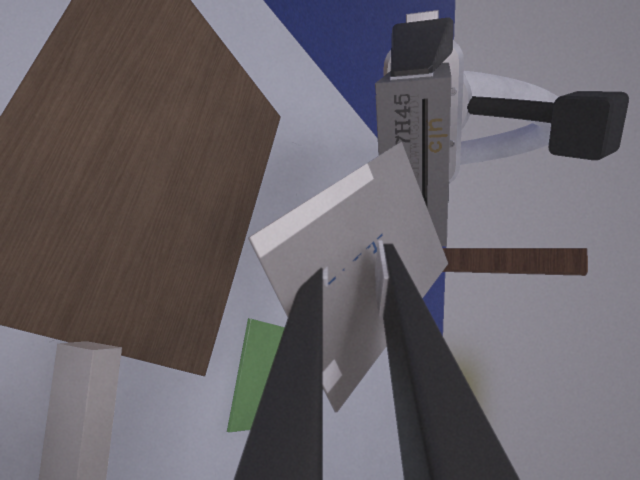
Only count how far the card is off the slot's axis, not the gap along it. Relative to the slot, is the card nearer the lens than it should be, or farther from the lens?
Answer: Farther
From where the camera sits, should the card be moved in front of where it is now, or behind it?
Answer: in front
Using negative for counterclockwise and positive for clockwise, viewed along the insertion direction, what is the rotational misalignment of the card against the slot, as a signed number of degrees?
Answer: -20.9°
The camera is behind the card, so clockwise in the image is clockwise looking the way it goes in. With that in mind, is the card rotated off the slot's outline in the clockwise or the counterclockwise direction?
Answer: It's rotated off in the counterclockwise direction.
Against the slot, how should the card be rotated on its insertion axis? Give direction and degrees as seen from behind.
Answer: Clockwise 20.9°
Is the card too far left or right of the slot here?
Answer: right
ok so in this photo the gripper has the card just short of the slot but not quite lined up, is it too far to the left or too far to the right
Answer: too far to the right
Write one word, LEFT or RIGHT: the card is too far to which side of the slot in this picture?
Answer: RIGHT
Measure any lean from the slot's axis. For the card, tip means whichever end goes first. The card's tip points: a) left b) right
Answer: b
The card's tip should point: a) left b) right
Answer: a
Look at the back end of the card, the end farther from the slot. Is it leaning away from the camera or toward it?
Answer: Away
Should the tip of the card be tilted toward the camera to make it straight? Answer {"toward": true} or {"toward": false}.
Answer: {"toward": false}
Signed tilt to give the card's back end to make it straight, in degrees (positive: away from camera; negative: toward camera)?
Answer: -4.3°
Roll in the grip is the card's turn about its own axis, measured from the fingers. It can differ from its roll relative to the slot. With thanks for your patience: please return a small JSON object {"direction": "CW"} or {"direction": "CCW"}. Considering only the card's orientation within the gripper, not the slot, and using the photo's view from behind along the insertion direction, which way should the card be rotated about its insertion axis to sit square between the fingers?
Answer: {"direction": "CW"}
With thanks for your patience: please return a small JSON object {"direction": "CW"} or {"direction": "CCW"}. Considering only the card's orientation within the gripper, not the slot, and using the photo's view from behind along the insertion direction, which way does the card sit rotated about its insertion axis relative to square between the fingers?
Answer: {"direction": "CCW"}
